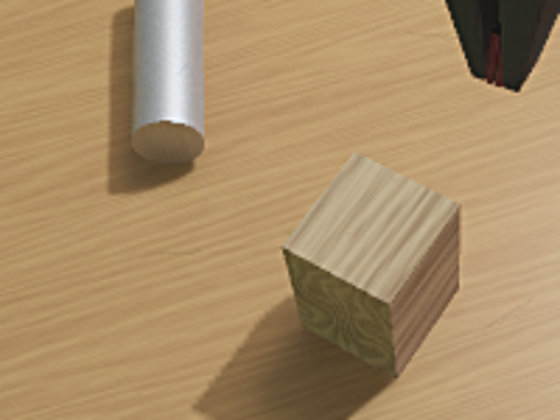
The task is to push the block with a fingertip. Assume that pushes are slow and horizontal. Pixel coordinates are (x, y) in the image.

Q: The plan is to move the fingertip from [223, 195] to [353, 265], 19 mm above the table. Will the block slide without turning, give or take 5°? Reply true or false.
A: true
